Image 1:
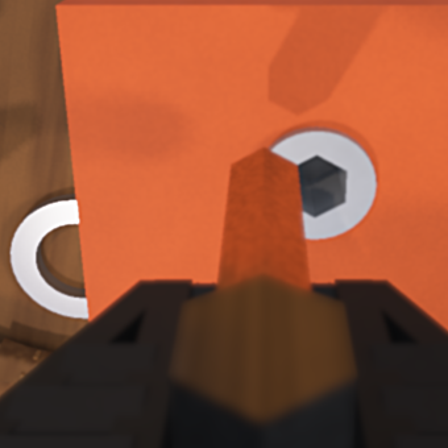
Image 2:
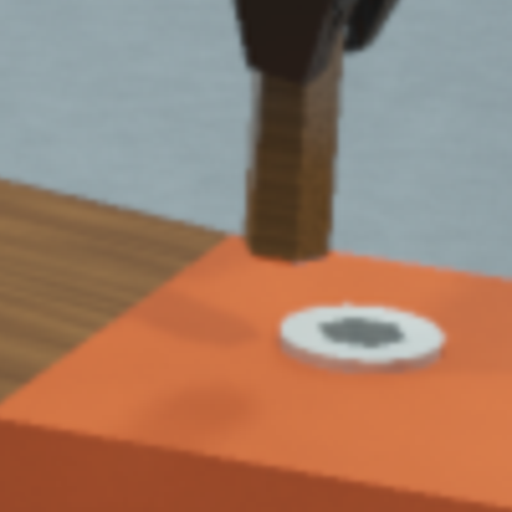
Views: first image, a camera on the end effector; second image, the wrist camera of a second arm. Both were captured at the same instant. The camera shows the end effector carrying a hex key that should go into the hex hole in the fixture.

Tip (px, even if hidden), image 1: (264, 179)
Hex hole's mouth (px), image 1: (315, 186)
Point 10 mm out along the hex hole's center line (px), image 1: (322, 226)
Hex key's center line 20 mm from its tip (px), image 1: (263, 285)
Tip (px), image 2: (286, 253)
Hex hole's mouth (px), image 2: (362, 332)
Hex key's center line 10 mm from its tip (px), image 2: (291, 157)
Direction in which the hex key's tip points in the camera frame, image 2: [-0.09, 0.95, 0.31]
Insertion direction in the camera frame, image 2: [-0.09, 0.95, 0.31]
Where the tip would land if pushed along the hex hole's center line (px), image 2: (281, 343)
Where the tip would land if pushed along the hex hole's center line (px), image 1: (264, 145)

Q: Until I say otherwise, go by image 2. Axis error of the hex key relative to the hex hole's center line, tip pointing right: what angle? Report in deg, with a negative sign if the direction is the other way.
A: 0

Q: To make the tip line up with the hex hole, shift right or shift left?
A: Right

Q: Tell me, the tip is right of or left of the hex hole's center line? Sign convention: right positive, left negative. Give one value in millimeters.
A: -8

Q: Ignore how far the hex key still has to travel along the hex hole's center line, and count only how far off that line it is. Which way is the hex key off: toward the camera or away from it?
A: Toward the camera, 5 mm.

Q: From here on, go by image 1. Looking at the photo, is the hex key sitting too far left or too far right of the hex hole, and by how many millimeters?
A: Too far left, 7 mm

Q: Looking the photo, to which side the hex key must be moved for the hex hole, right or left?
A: Right
